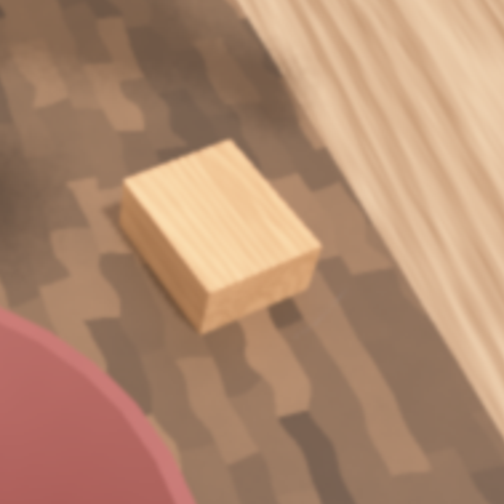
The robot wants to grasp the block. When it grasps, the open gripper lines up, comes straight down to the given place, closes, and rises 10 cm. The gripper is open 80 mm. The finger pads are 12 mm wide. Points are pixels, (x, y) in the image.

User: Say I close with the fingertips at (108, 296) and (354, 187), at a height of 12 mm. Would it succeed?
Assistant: Yes
